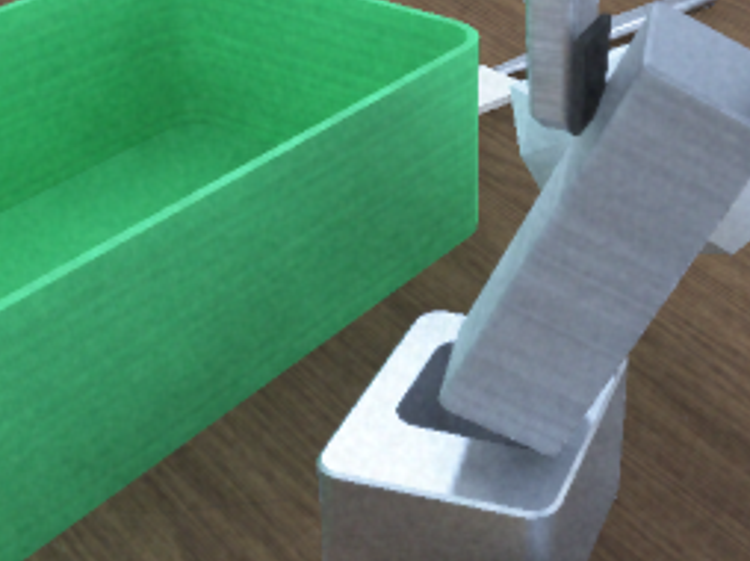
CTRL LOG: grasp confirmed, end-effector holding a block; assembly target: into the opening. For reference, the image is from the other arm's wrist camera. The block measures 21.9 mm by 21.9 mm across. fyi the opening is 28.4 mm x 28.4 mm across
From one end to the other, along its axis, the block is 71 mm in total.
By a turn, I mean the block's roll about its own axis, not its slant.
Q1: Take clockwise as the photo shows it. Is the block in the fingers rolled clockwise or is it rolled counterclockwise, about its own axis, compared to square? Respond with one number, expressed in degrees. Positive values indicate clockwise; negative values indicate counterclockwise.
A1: -10

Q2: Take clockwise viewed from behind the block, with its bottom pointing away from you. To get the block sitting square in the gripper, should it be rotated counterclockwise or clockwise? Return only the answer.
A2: clockwise

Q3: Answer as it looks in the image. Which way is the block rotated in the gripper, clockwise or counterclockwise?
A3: counterclockwise
